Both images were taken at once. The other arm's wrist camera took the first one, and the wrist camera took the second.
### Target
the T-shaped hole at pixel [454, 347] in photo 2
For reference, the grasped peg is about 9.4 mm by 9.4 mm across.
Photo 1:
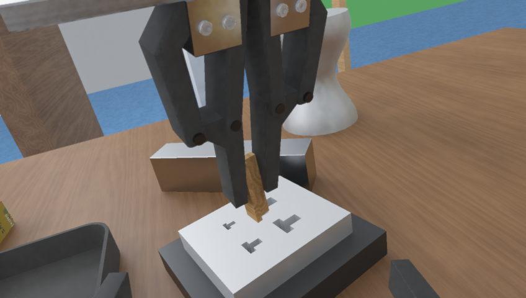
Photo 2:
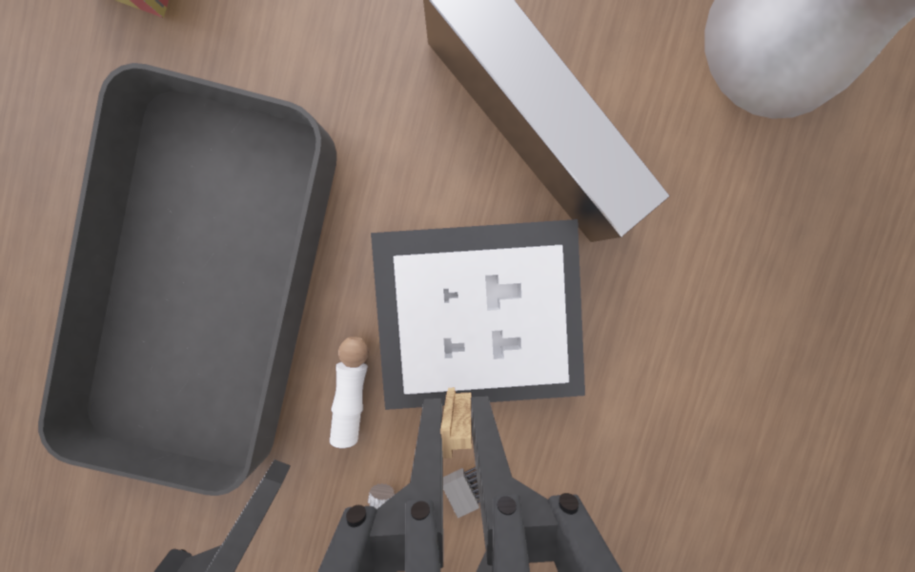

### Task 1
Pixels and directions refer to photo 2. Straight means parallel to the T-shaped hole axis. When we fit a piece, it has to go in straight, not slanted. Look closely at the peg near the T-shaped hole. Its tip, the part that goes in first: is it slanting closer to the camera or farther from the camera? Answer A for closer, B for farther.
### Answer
A
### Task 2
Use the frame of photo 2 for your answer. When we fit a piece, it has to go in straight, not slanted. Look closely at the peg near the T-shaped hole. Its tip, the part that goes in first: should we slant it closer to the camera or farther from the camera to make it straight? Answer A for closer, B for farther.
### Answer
B
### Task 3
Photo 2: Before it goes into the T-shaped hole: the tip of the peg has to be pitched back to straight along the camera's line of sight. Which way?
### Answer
Away from the lens
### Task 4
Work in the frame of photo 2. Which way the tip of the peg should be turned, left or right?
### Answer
It should be turned to the left.
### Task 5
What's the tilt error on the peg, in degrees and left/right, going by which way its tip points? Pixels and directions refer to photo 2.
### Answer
3° right
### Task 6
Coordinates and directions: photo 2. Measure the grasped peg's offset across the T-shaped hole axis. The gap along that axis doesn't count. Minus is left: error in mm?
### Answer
1.5 mm
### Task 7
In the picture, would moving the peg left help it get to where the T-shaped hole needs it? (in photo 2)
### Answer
Yes
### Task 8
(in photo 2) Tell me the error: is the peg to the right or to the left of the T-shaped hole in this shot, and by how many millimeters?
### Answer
To the right, 1.5 millimeters
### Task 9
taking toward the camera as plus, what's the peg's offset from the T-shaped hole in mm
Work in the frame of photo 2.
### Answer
-14.4 mm
